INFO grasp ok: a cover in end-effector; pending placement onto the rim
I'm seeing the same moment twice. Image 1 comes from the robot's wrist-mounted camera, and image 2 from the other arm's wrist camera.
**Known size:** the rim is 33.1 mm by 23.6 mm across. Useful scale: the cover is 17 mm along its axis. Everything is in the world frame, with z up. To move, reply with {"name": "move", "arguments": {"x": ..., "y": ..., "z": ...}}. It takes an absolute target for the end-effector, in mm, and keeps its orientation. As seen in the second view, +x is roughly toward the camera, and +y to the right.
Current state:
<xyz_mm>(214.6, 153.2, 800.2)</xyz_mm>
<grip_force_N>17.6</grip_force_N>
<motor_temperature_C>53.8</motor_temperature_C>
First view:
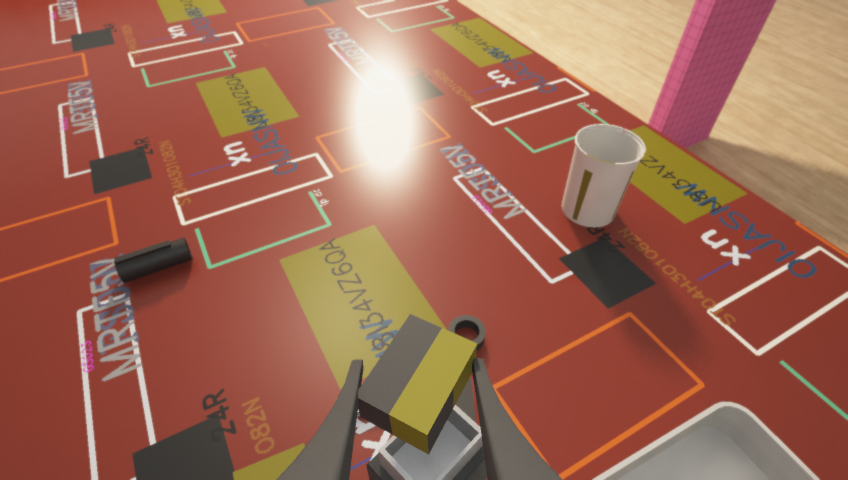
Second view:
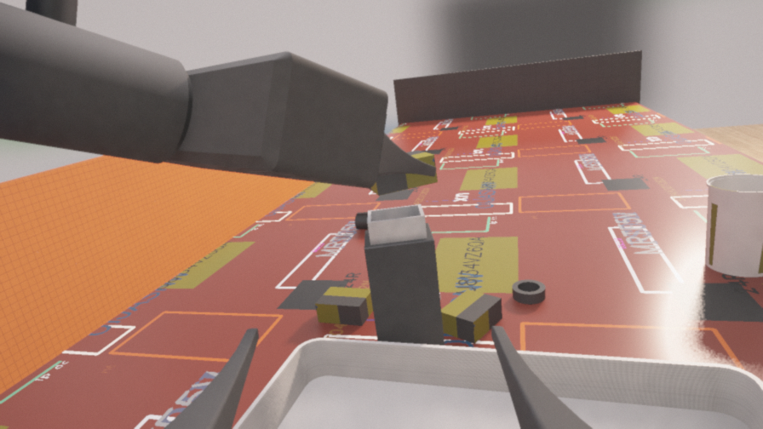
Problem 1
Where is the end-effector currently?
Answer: (214.6, 153.2, 800.2)
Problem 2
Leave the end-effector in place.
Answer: {"name": "move", "arguments": {"x": 214.6, "y": 153.2, "z": 800.2}}
